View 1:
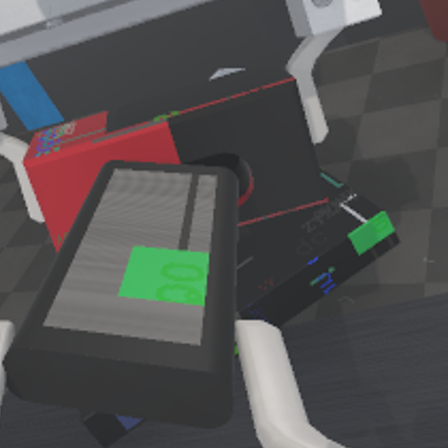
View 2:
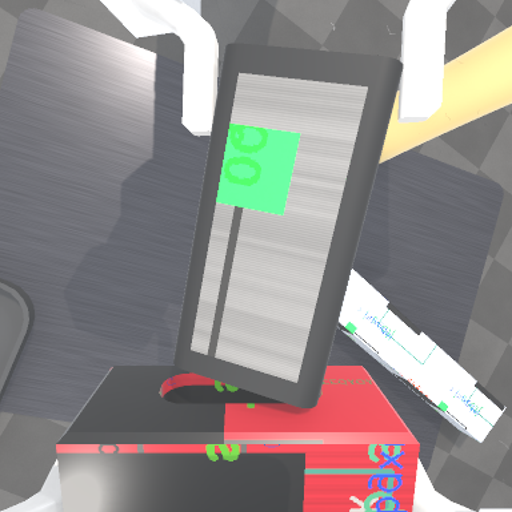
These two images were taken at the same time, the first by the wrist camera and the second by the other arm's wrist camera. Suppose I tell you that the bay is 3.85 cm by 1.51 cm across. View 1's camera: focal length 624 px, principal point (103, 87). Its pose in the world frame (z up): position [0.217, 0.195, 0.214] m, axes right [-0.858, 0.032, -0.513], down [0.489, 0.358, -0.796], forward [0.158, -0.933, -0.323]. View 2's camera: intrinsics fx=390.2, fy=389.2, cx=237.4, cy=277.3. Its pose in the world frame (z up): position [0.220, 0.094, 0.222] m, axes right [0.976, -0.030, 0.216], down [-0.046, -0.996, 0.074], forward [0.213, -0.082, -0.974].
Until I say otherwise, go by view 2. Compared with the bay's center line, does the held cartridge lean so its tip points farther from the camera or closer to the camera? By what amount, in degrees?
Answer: 0 deg
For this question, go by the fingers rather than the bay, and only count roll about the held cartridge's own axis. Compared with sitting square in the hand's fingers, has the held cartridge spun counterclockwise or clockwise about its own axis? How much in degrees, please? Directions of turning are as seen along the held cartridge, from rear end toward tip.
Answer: 0 deg
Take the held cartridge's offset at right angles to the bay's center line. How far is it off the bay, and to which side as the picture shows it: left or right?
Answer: 0.7 mm to the right
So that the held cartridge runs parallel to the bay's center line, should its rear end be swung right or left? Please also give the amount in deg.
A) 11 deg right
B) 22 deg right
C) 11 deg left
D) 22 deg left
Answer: C
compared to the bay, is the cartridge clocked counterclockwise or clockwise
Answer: clockwise
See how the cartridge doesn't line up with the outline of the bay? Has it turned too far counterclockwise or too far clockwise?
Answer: clockwise
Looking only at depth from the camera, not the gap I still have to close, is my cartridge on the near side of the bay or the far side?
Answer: It's on the near side.
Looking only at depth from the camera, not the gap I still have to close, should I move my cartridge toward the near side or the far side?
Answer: Toward the far side.
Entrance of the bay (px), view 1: (176, 195)
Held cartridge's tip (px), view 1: (167, 182)
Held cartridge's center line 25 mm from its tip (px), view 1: (153, 236)
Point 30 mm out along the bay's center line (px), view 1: (187, 256)
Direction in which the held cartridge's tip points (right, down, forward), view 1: [0.21, -0.30, 0.93]
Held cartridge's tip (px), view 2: (243, 378)
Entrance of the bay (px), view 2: (240, 387)
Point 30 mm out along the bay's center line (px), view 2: (241, 264)
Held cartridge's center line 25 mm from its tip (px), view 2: (266, 269)
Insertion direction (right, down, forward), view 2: [0.00, 0.98, 0.21]
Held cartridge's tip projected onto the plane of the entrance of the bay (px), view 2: (243, 401)
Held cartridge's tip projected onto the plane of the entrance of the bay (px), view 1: (166, 173)
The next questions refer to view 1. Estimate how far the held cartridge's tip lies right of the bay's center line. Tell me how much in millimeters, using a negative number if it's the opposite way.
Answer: -1.5
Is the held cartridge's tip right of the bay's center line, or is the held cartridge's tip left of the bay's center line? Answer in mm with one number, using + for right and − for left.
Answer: -1.5
